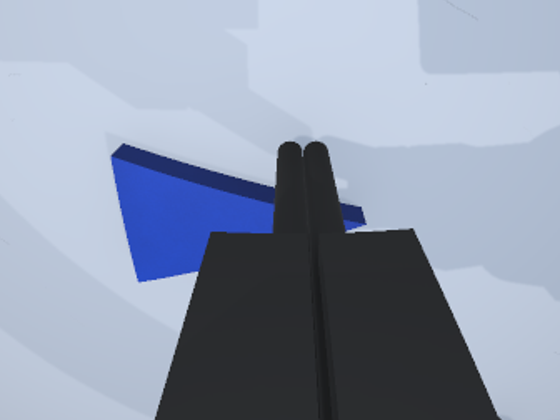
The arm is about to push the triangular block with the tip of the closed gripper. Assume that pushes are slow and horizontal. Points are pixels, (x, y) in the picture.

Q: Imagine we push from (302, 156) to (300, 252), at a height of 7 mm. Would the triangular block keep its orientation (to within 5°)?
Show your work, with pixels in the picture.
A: In the picture, it goes mostly down.
The center of mass is at (203, 220).
The push's line passes right of the center of mass.
Pushing down, right of the center of mass, turns it clockwise.
Answer: No.
